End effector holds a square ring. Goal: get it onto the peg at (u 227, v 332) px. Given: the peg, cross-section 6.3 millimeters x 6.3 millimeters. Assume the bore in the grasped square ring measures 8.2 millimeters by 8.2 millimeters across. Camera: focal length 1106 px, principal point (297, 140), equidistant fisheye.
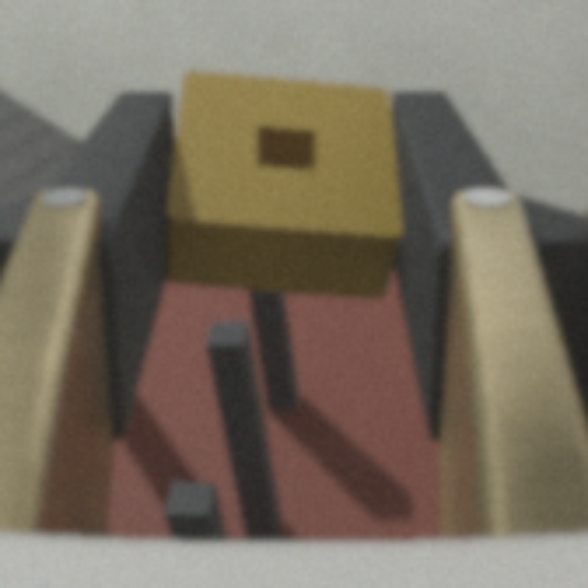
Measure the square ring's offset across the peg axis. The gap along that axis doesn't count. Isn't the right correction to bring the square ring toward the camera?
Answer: No

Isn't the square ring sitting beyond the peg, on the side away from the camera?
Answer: No

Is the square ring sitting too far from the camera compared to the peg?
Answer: No

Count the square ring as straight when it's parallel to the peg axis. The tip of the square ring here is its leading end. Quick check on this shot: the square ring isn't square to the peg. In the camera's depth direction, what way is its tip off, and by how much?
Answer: Away from the camera, 14°

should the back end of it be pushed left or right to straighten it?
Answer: left

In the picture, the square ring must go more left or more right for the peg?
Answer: More left

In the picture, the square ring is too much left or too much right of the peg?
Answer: Too much right

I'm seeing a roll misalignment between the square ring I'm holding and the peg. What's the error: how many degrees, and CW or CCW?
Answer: 6° CCW

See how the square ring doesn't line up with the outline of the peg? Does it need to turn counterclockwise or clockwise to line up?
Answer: clockwise

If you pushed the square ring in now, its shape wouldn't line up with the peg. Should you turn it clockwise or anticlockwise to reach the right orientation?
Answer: Turn it clockwise.
